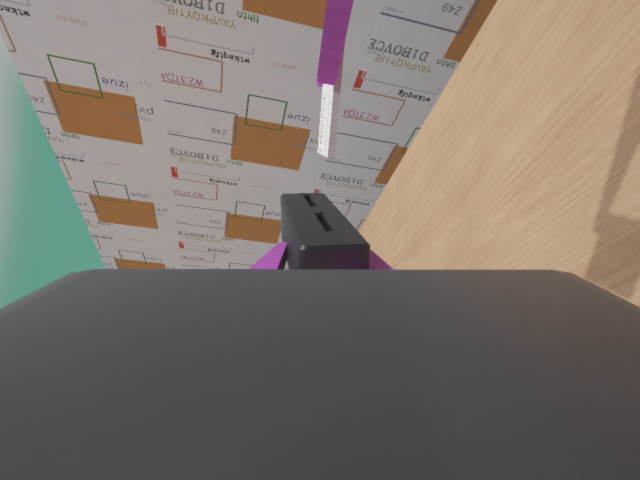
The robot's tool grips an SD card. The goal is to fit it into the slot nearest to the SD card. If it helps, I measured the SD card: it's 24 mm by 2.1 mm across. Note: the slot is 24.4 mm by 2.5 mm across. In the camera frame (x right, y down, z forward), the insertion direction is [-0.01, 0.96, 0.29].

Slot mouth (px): (324, 220)
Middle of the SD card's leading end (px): (325, 155)
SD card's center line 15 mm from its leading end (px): (329, 107)
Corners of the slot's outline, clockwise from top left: (315, 212), (322, 212), (334, 230), (326, 230)
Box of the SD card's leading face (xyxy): [317, 152, 334, 158]
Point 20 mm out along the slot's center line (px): (325, 161)
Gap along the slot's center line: 21.8 mm
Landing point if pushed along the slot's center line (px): (324, 220)
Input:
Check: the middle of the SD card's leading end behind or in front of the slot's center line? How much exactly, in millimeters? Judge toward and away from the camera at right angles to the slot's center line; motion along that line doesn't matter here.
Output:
0.1 mm behind
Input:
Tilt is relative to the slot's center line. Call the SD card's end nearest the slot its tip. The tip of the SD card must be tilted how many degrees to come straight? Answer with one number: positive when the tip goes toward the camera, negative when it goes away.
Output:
-2°
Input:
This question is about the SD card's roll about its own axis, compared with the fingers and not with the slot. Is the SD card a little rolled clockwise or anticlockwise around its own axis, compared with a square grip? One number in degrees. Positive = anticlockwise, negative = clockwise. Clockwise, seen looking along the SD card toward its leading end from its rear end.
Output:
6
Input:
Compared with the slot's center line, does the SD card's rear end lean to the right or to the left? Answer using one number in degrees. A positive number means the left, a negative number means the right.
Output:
-4
